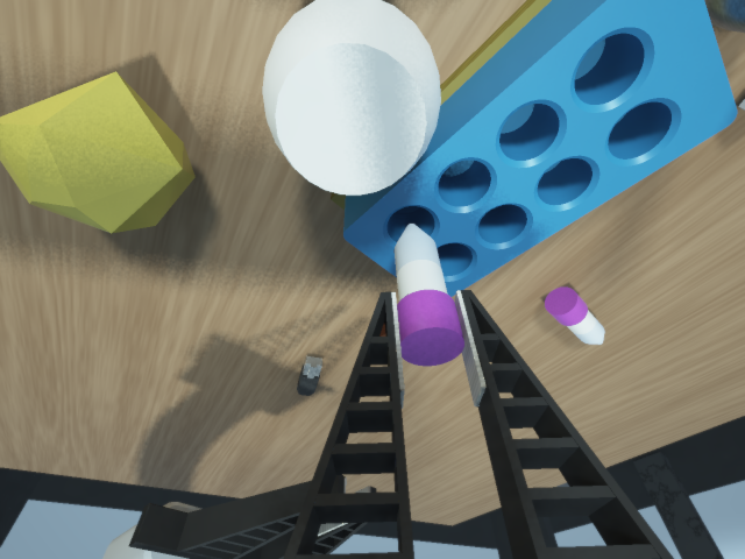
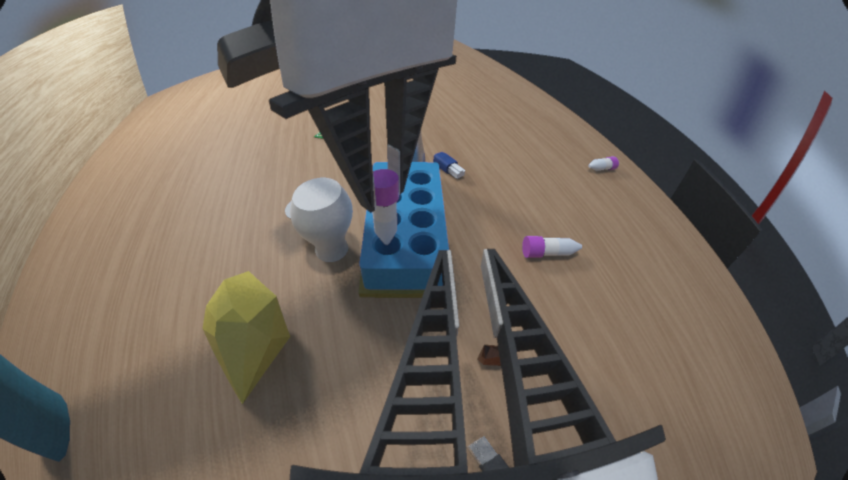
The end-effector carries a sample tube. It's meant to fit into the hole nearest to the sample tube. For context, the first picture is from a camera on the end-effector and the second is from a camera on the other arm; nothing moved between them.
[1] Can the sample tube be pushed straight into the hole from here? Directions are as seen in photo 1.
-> Yes. It's lined up and straight, so push it straight in.
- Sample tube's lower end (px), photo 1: (411, 227)
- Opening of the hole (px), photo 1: (411, 229)
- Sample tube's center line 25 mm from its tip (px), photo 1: (418, 269)
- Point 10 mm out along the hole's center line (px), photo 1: (413, 244)
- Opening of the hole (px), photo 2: (387, 243)
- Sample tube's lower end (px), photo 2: (386, 242)
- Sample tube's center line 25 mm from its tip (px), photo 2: (385, 218)
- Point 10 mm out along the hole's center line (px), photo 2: (386, 234)
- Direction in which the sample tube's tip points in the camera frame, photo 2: [-0.05, 0.66, 0.75]
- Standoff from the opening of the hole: 0.2 mm
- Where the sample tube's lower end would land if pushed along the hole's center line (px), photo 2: (386, 242)
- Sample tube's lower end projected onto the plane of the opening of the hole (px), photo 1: (411, 227)
